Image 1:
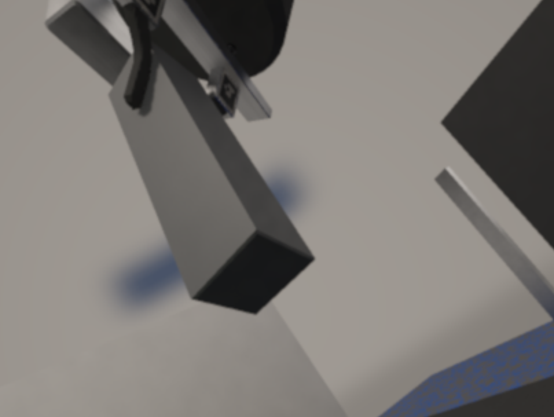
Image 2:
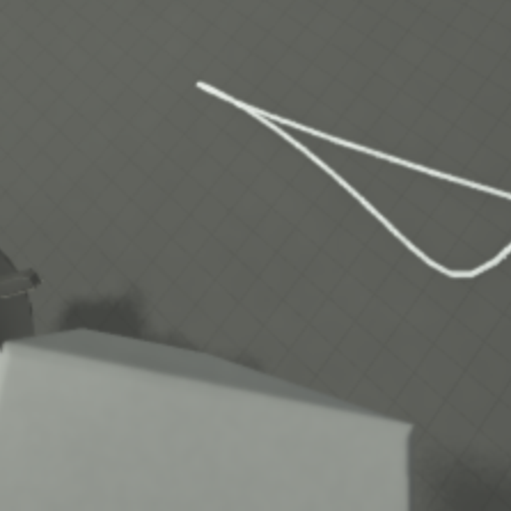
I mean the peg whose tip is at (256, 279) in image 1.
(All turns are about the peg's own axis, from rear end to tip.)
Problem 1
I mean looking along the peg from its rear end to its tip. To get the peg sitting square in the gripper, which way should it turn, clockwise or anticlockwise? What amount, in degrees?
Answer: Anticlockwise, 10 deg
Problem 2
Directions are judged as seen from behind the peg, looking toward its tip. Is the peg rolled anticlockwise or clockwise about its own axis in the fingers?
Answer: Clockwise
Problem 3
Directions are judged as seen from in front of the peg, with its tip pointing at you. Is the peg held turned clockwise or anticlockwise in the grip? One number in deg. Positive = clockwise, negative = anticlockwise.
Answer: -10
